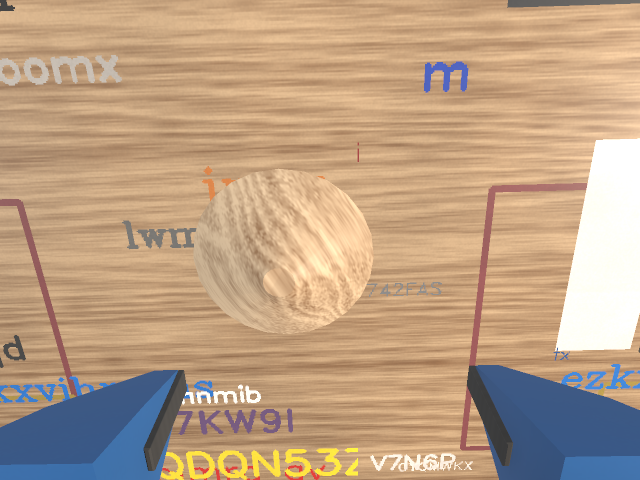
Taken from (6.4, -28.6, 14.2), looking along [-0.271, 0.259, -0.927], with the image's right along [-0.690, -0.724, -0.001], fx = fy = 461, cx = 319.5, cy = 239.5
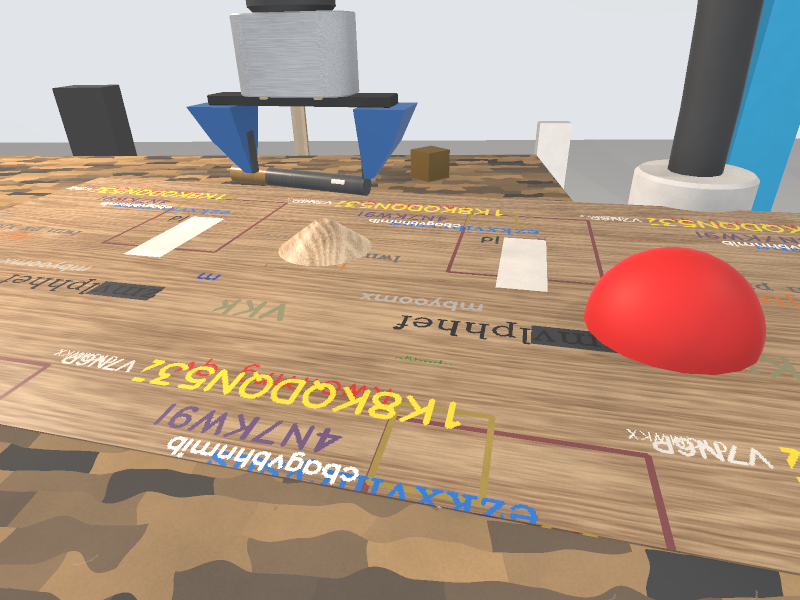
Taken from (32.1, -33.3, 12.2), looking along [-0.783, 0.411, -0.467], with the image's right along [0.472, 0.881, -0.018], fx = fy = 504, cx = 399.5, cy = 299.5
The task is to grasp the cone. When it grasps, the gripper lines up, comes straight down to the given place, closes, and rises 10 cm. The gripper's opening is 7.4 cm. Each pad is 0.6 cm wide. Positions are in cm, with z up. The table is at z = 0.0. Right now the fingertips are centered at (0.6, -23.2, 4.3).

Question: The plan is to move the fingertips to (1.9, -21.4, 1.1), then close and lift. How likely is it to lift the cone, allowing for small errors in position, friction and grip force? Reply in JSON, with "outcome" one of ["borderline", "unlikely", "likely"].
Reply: {"outcome": "unlikely"}

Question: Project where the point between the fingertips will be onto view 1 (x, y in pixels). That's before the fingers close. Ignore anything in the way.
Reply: (257, 320)

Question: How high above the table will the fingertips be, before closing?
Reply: 1.1 cm

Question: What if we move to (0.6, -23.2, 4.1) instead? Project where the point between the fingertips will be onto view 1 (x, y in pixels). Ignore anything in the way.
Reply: (326, 373)

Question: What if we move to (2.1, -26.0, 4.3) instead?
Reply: (364, 273)

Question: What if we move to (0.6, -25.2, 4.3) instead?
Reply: (382, 333)

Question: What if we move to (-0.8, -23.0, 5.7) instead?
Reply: (357, 452)

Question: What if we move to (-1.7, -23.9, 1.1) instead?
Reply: (386, 343)
